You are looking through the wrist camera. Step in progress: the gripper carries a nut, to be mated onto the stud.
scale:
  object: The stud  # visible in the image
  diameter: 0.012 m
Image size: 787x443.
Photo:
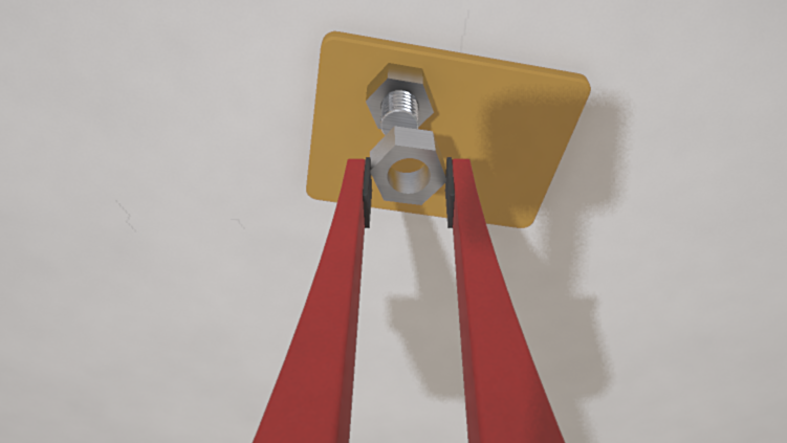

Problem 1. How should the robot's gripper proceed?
Swing the nut's back end 2.4° to the left and 2.8° away from the viewer, pivoting on its leading end. Move the nut 2.5 mm to the left and 2.3 mm toward the viewer. Then push it straight on.
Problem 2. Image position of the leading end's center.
(407, 156)
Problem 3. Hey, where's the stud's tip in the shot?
(399, 126)
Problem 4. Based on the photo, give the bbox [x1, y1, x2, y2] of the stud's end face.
[380, 110, 418, 141]
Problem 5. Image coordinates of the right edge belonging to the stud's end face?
(418, 126)
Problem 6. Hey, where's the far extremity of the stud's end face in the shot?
(399, 141)
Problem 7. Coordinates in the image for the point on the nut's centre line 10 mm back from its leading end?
(408, 175)
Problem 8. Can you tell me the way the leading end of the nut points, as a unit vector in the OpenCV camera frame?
[-0.04, -0.60, 0.80]
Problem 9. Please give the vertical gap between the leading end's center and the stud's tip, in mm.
12.1 mm
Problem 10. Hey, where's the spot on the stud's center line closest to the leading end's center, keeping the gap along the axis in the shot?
(398, 149)
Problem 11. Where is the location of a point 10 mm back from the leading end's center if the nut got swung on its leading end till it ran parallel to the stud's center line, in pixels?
(407, 177)
